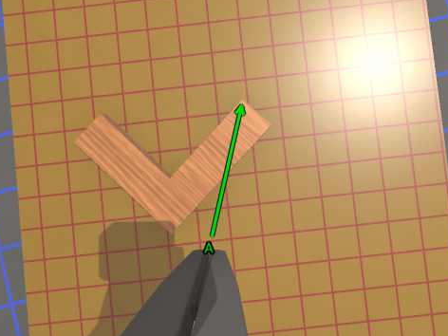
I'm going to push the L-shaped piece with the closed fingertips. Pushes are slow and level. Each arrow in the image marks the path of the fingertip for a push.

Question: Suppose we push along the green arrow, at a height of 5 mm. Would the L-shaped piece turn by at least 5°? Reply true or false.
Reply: true

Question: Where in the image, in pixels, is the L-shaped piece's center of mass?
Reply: (175, 163)

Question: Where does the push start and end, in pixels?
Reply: From (212, 235) to (241, 106)
